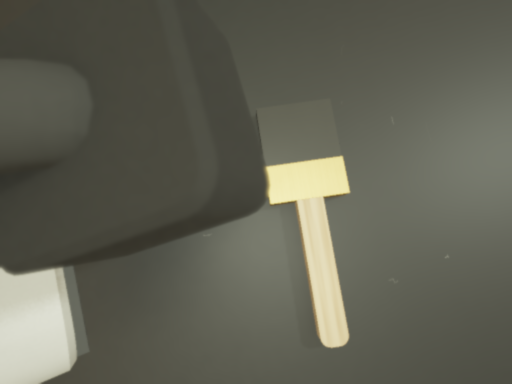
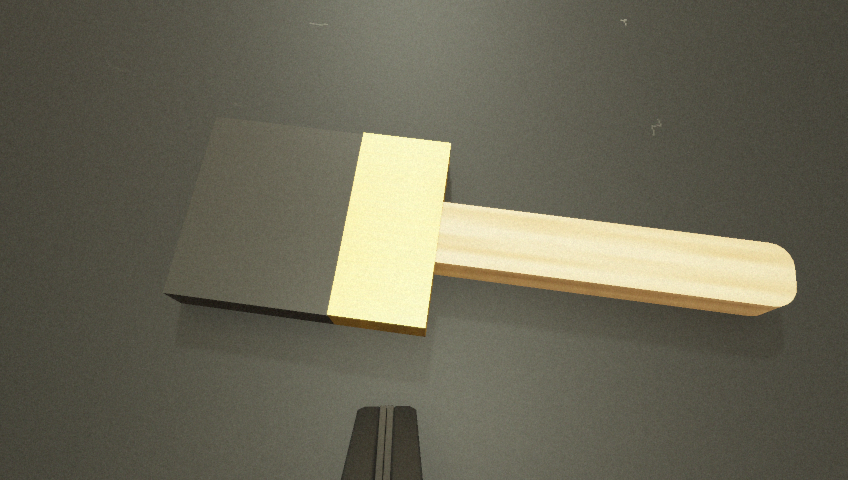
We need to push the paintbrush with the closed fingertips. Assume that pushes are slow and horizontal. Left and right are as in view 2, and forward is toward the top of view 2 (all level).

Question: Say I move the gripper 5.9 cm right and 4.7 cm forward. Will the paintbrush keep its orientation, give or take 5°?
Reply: No

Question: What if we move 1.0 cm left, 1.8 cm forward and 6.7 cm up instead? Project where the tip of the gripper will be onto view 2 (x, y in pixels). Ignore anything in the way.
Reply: (298, 271)

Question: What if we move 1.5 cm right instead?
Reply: (445, 413)
